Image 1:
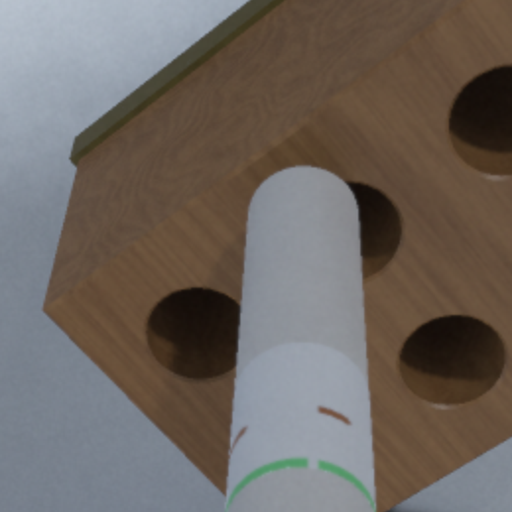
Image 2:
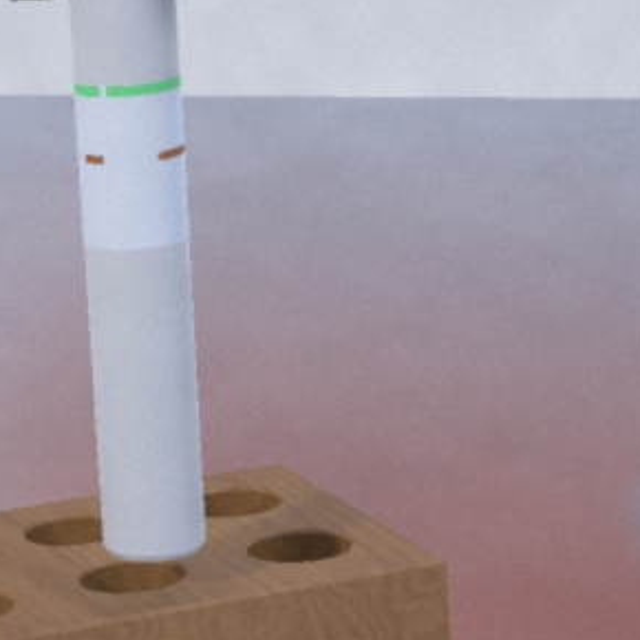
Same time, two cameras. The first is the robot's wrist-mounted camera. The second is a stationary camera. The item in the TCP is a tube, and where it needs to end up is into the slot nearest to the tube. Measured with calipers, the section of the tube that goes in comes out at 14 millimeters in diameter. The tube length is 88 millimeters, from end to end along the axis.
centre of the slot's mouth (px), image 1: [345, 234]
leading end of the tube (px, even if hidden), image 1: [303, 213]
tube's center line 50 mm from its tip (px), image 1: [301, 434]
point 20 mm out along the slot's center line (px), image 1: [352, 309]
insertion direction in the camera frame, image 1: [0.04, -0.58, 0.81]
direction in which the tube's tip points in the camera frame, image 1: [0.06, -0.58, 0.81]
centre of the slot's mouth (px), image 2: [131, 575]
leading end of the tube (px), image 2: [154, 547]
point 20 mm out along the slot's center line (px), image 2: [120, 439]
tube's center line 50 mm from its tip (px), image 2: [133, 192]
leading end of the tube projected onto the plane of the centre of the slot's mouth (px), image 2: [158, 591]
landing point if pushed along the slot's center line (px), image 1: [302, 192]
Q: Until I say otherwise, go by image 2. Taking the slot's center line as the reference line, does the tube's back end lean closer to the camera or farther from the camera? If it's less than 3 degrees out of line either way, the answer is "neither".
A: neither
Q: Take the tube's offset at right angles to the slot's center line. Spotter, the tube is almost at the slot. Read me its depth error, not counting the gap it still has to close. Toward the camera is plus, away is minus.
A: +7.8 mm
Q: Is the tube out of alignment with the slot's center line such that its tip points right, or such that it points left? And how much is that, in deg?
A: left, 1 degree
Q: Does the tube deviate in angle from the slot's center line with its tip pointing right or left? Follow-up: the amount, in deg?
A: left, 1 degree
